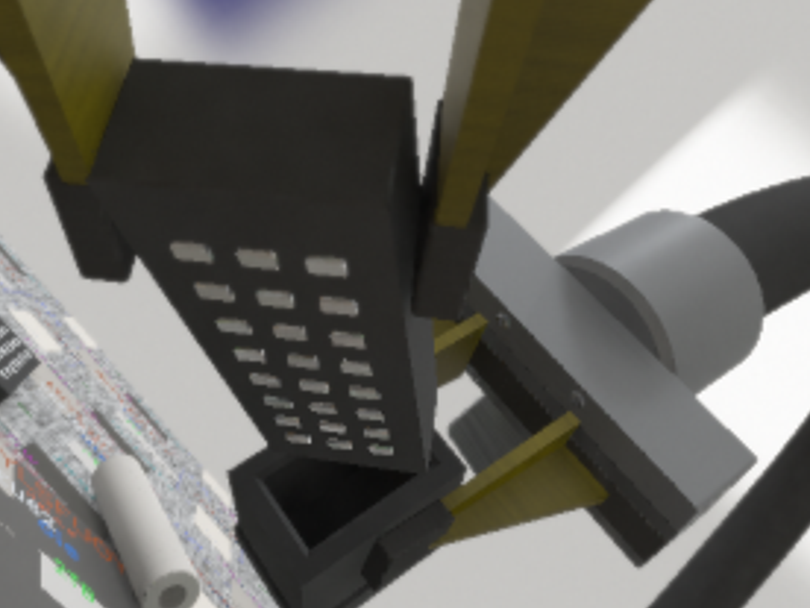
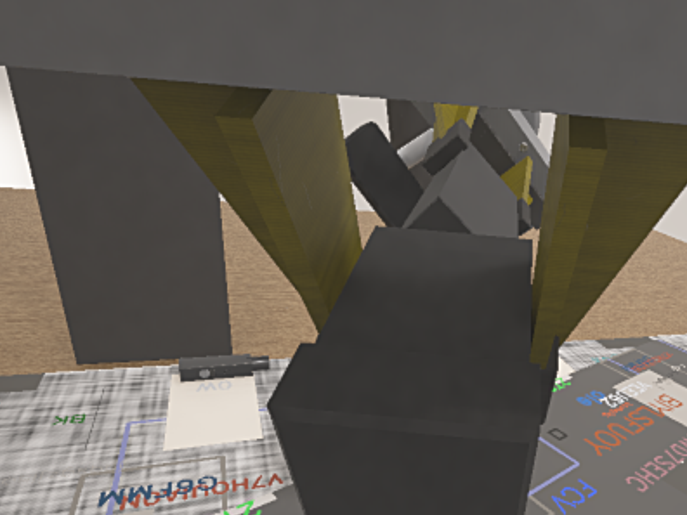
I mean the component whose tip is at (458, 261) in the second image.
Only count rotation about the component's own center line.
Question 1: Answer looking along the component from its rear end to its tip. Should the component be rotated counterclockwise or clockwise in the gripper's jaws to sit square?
Counterclockwise
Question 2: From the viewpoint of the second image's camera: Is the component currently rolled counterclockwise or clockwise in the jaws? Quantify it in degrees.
4° counterclockwise
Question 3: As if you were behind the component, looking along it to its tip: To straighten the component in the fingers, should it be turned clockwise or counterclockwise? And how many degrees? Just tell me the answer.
4° counterclockwise
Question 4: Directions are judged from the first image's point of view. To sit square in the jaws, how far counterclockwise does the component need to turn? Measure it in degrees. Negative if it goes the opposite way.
4
